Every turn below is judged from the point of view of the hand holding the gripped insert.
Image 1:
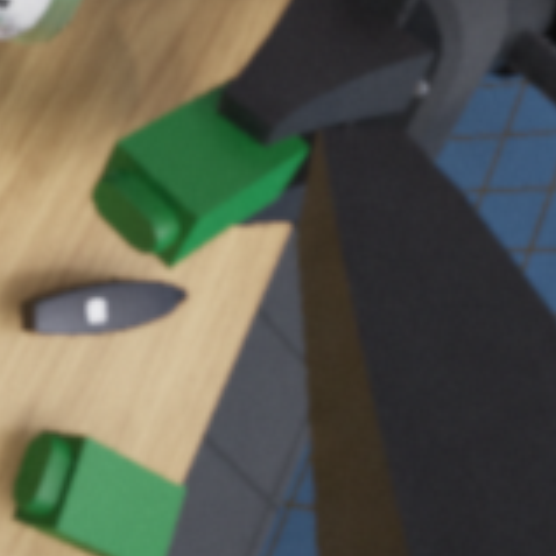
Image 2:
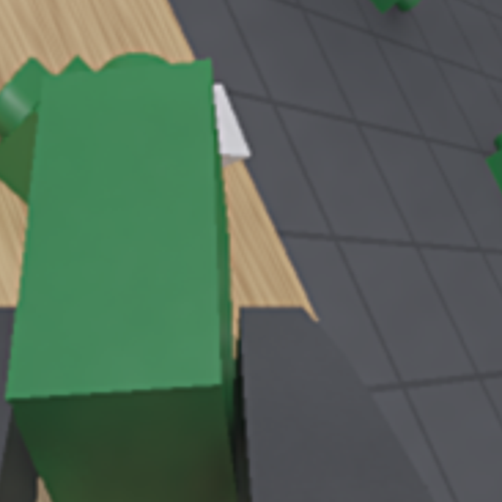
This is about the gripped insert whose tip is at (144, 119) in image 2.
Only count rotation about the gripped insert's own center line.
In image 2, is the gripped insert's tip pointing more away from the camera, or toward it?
Away
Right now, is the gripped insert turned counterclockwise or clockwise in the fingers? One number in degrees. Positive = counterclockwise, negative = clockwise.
6
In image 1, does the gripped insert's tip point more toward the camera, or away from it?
Toward
